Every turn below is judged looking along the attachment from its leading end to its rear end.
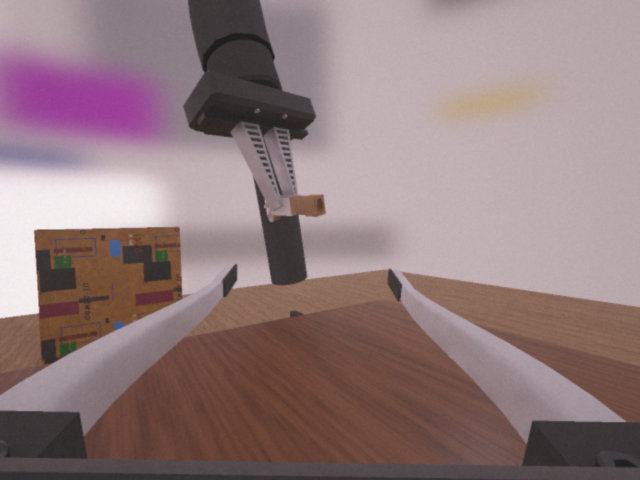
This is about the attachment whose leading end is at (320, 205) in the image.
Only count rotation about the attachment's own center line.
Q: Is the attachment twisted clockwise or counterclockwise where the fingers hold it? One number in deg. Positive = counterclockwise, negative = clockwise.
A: 8
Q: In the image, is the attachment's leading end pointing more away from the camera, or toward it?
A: Toward
